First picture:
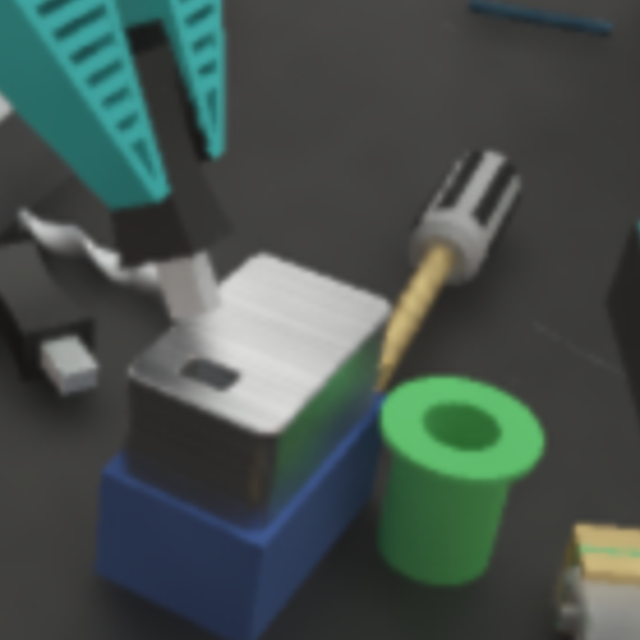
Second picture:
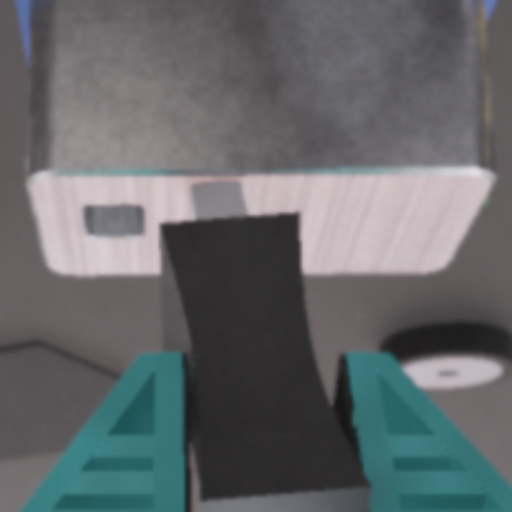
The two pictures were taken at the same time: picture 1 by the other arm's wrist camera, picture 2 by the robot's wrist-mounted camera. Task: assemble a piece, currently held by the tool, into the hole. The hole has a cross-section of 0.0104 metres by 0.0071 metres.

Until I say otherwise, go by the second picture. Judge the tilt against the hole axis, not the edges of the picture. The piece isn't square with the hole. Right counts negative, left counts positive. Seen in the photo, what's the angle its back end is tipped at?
-5°
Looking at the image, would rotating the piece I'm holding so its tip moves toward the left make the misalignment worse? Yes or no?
Yes
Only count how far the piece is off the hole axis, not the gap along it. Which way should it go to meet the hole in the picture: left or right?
Left
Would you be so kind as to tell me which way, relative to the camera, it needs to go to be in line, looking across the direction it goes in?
Away from the camera
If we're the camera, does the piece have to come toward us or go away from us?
away from us
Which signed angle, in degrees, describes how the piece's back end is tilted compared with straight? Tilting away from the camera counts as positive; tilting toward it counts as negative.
-30°
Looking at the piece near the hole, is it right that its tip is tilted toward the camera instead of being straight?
No
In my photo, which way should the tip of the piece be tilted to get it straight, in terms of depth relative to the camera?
Toward the camera
